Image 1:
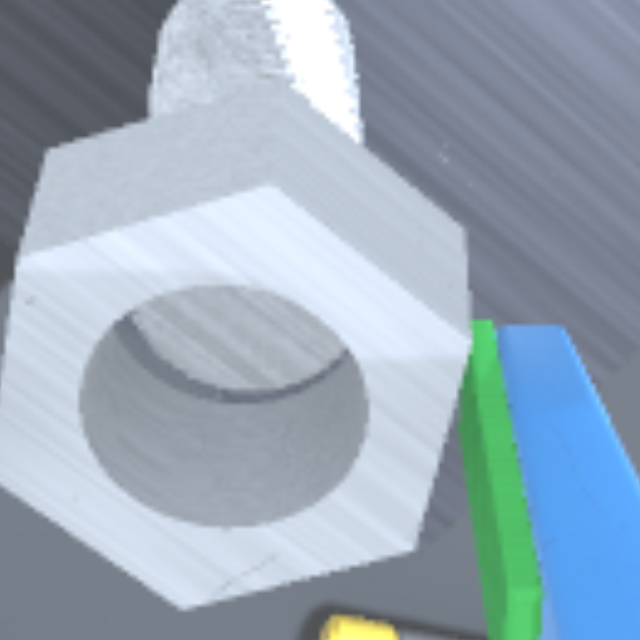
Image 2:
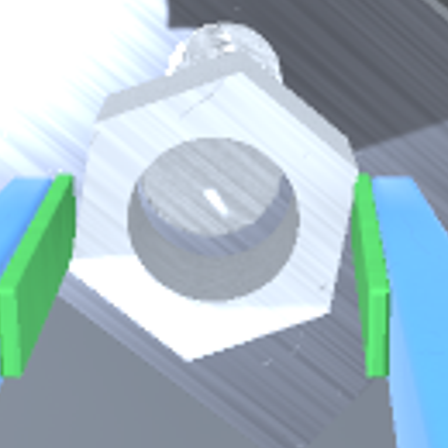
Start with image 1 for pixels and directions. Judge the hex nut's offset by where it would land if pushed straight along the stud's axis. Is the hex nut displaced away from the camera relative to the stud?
No
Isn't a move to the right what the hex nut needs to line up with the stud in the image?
Yes
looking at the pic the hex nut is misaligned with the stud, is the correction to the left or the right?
to the right
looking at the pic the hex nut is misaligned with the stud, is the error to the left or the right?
to the left
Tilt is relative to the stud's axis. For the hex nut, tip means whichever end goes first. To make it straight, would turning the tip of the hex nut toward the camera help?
No
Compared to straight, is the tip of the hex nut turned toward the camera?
Yes
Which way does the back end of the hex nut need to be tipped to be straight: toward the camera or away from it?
The back end needs to be tipped toward the camera.
